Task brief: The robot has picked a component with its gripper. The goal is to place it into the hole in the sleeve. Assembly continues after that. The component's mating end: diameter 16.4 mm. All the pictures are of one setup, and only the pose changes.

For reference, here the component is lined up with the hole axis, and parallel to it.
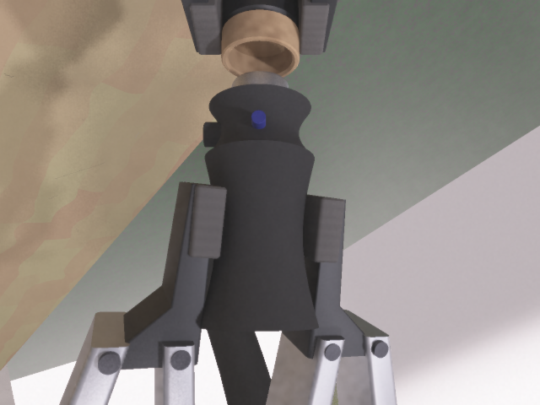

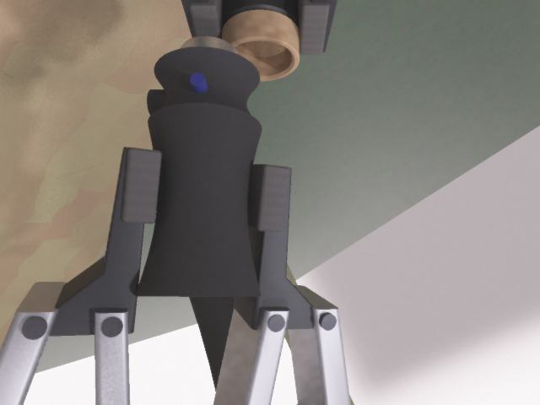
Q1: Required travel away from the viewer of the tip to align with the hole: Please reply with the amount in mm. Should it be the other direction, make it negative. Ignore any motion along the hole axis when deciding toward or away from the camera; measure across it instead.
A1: 3.1
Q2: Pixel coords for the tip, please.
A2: (208, 53)
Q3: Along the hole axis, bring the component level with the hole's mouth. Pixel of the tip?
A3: (208, 52)
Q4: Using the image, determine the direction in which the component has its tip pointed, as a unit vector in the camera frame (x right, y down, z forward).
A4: [0.00, -0.97, 0.23]
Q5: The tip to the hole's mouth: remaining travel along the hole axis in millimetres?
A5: 0.2 mm
